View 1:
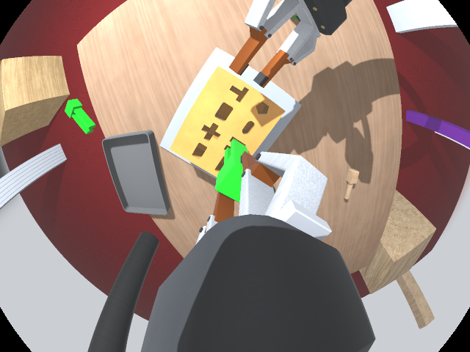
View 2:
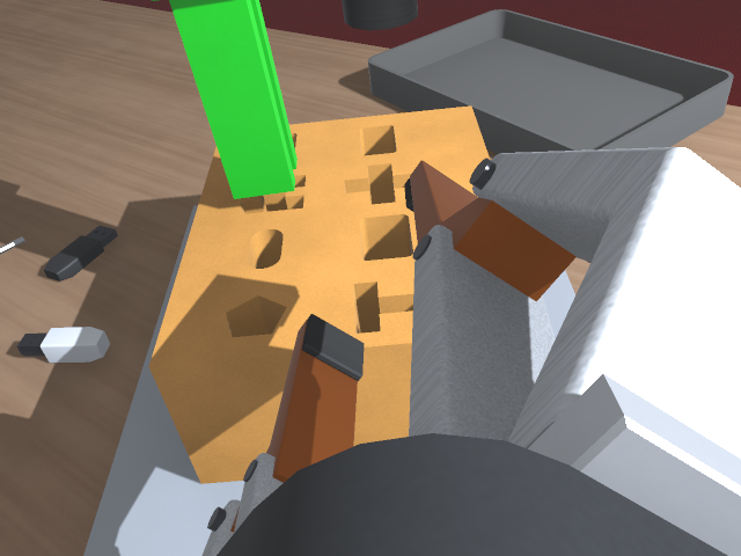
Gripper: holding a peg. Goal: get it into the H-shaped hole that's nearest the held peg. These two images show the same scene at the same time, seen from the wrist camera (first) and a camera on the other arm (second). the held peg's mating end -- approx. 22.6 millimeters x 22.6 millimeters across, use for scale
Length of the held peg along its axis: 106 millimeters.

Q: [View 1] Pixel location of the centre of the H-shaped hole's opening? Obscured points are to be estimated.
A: [234, 147]
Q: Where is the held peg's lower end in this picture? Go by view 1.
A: [235, 148]
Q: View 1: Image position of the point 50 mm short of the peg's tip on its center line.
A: [237, 161]
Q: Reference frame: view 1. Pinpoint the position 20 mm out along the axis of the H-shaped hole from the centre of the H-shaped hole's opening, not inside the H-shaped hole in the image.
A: [234, 151]
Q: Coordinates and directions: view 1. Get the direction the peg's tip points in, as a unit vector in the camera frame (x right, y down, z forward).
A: [-0.03, -0.45, 0.89]
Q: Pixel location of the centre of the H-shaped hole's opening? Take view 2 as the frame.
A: [273, 193]
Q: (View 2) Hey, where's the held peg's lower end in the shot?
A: [266, 178]
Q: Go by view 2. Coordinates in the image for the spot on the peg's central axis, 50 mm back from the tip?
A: [230, 51]
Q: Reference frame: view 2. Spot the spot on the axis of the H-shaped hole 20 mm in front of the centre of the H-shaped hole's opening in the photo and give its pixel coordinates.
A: [263, 147]
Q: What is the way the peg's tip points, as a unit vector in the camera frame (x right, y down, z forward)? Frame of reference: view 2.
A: [0.14, 0.75, 0.65]
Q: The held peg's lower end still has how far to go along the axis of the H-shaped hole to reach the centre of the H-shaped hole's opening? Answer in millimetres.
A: 7.2 mm
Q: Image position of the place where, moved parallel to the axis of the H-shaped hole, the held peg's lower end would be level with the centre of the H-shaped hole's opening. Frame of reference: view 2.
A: [270, 194]
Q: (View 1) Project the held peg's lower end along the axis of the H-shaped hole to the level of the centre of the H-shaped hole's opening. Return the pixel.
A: [235, 147]
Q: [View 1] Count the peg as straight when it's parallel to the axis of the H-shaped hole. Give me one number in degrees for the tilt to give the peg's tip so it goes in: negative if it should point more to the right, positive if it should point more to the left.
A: -3°
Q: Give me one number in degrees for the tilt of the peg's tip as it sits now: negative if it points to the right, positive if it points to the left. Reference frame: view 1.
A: +3°
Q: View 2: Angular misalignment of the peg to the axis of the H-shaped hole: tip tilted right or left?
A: Right
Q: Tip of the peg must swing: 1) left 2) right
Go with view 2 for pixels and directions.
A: 1
